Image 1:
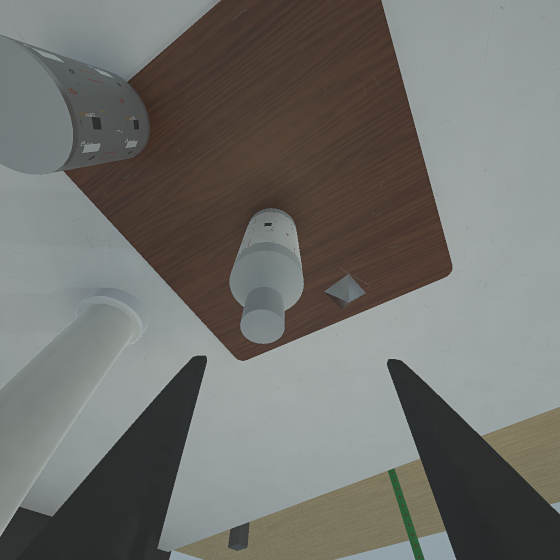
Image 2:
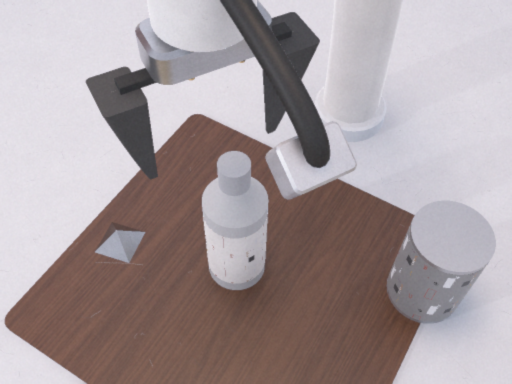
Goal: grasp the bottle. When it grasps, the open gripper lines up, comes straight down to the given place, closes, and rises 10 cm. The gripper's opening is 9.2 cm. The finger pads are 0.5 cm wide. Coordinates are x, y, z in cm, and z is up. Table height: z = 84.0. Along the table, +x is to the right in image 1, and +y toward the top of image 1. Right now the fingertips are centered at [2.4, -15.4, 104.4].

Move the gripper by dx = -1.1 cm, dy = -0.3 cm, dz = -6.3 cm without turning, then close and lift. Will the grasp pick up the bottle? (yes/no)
yes

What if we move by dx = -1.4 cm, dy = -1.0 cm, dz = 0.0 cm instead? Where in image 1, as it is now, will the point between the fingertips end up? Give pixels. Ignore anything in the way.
[270, 373]

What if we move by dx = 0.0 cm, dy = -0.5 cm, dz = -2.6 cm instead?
[294, 333]

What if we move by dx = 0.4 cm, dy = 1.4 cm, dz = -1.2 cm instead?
[305, 323]

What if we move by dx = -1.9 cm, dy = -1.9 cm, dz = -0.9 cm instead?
[262, 370]

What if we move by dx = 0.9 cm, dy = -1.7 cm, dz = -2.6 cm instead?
[308, 346]

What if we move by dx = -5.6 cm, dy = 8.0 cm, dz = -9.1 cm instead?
[209, 167]

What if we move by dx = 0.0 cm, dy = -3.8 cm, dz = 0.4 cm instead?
[295, 413]

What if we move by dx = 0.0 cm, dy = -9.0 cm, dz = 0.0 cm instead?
[292, 453]
